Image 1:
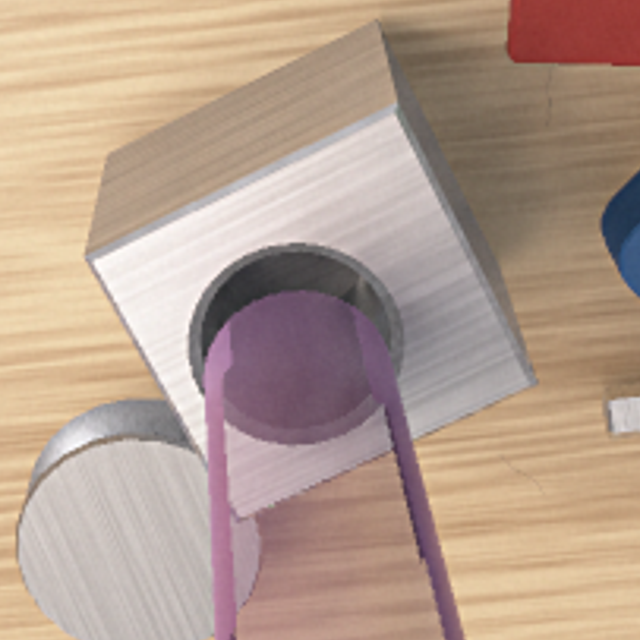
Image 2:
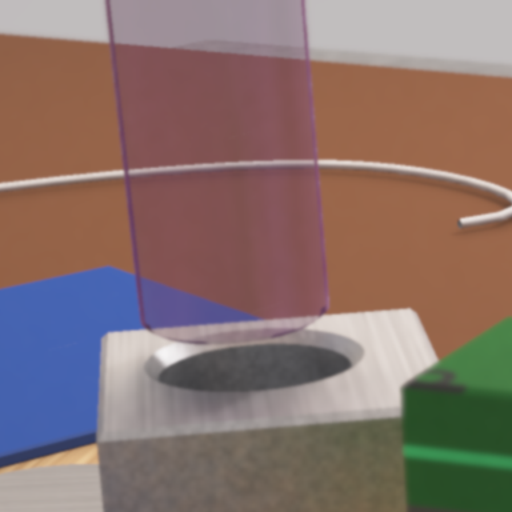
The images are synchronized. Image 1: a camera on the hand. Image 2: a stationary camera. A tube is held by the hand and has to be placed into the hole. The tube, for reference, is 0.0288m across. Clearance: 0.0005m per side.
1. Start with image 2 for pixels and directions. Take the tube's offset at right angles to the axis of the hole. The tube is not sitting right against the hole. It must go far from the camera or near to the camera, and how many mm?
Near to the camera, by 0.9 mm.

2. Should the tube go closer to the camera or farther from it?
Closer

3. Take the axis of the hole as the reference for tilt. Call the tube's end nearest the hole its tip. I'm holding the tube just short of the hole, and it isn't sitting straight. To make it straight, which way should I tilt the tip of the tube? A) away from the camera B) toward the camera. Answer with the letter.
B

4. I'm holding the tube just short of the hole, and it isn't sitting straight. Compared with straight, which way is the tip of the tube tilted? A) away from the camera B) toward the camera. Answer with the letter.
A

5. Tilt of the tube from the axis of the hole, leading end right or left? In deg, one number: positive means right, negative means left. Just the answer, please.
1
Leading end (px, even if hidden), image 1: [297, 377]
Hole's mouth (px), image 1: [295, 346]
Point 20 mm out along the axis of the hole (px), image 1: [298, 396]
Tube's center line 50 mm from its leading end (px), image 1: [320, 522]
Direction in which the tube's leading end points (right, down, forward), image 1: [-0.04, -0.38, 0.92]
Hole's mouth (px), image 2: [254, 358]
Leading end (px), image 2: [235, 317]
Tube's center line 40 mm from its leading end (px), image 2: [210, 57]
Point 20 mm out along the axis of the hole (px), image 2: [244, 230]
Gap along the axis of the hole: 6.4 mm
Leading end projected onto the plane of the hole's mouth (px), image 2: [238, 358]
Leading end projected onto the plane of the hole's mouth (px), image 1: [297, 361]
